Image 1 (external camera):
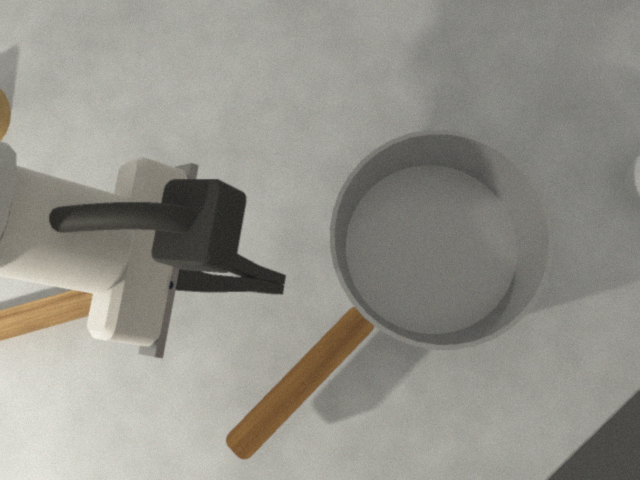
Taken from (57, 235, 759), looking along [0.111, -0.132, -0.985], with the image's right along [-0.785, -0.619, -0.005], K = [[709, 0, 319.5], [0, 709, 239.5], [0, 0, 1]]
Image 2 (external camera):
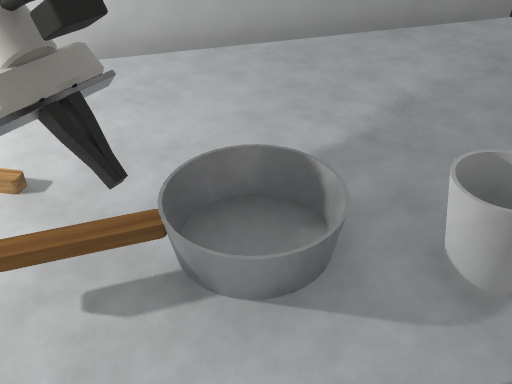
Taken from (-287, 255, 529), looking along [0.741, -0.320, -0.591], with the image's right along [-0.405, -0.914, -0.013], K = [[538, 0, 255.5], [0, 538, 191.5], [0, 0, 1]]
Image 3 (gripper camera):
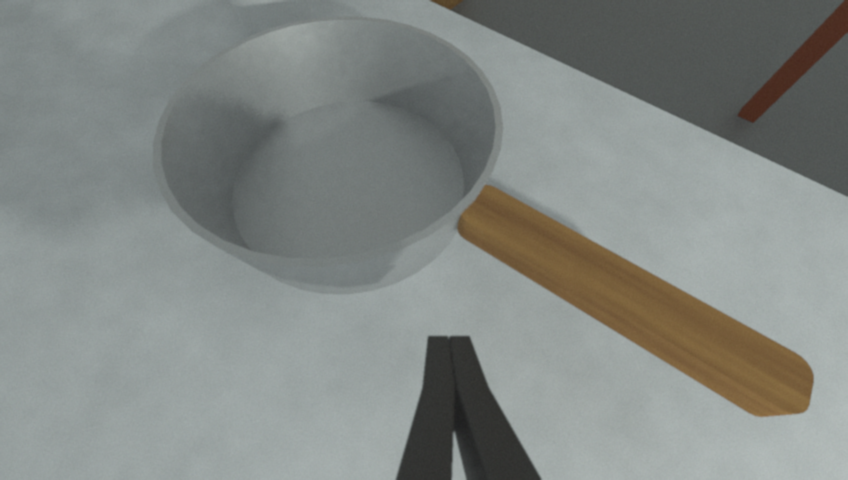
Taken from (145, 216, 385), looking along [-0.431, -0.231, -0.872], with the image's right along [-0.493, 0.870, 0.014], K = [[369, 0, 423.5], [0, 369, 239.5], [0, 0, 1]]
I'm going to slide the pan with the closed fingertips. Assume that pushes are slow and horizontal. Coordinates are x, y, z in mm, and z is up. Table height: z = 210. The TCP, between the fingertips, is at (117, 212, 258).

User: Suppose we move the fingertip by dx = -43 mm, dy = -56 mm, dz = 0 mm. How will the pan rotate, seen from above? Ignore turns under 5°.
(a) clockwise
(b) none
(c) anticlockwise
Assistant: b
